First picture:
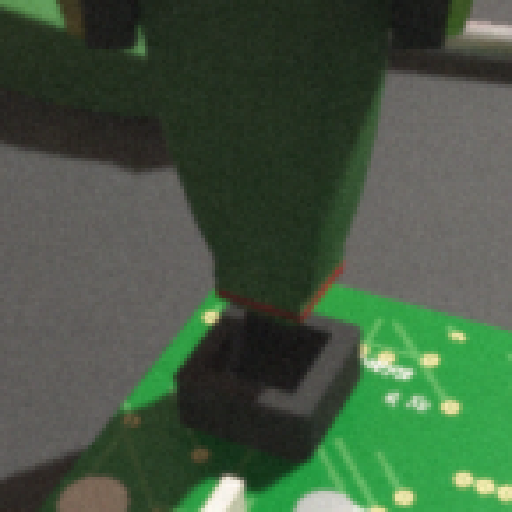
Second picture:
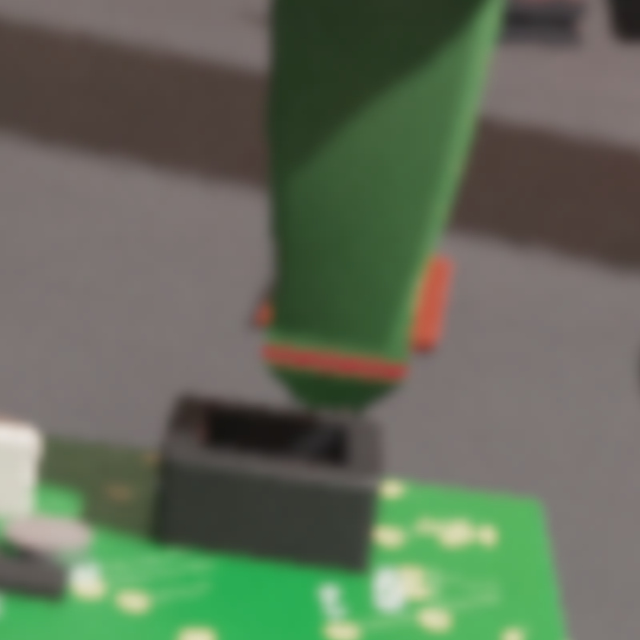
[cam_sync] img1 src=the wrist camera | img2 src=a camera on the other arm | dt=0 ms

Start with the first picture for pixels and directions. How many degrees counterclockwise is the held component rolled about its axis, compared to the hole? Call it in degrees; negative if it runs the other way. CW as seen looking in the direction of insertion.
-3
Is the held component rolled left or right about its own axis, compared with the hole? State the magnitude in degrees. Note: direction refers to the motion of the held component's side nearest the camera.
3° left
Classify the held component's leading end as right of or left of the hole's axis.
right
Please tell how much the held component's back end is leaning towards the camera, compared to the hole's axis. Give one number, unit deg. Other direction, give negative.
0
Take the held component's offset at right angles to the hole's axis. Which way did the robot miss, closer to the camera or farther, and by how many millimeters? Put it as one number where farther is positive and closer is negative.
+3.6 mm
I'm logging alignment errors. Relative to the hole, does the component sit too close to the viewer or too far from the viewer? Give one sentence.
It sits too far from the viewer.
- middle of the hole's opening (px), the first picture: [269, 350]
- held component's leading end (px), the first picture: [282, 308]
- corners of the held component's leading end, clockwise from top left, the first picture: [274, 291], [309, 302], [290, 326], [254, 315]
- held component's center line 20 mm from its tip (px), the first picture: [275, 172]
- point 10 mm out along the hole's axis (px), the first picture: [265, 286]
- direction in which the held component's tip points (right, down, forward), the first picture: [0.04, 0.78, 0.62]
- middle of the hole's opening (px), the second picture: [275, 435]
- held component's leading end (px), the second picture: [331, 402]
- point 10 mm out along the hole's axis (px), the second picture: [291, 315]
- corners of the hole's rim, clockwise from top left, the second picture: [207, 405], [349, 424], [347, 467], [197, 447]
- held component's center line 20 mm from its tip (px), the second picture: [366, 155]
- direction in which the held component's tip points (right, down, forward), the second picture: [-0.10, 0.95, 0.30]
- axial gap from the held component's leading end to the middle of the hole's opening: 3.3 mm
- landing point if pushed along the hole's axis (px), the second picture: [325, 442]
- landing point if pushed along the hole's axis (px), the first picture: [283, 329]
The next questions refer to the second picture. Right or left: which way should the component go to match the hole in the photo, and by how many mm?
Left, 4.0 mm
